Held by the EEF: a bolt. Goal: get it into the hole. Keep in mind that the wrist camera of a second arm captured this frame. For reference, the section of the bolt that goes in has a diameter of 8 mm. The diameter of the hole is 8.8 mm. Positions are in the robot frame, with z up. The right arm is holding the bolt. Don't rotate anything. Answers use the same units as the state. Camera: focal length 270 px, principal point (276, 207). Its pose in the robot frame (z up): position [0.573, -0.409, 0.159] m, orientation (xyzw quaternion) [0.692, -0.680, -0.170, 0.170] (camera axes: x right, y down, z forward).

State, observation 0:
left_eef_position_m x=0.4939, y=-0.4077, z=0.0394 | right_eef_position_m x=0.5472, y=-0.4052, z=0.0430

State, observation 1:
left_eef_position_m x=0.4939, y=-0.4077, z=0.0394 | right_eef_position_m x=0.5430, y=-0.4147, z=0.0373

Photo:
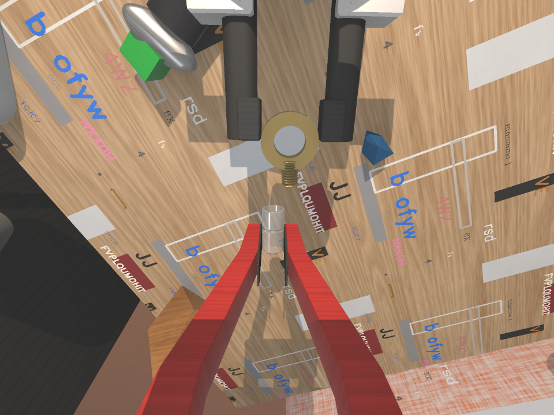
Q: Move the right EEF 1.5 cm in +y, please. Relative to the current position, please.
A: x=0.0000, y=0.0150, z=0.0000
